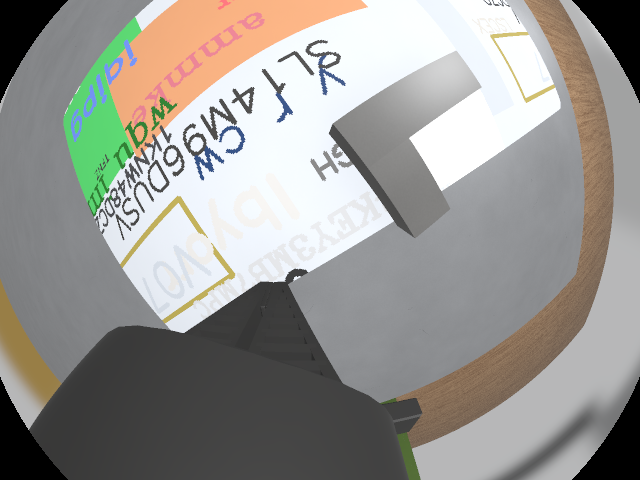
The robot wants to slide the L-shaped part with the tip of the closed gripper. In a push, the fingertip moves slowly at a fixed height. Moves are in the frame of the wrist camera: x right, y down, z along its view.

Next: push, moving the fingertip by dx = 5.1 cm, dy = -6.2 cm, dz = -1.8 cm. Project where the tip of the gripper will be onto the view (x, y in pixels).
[383, 157]

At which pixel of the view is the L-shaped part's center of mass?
[409, 129]

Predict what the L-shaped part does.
It slides along with almost no turn.
